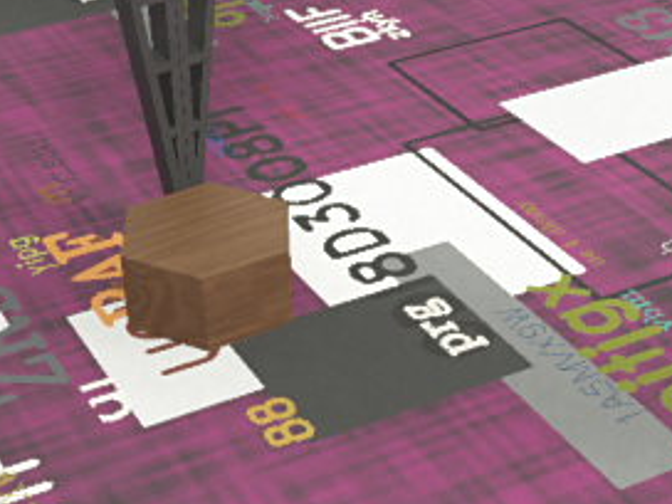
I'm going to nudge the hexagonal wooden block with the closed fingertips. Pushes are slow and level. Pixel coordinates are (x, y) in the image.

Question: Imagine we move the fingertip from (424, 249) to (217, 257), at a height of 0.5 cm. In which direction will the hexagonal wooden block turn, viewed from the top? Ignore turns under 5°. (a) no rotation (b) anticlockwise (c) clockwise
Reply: b

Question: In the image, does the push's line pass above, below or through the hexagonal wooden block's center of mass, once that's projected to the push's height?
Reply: Above it
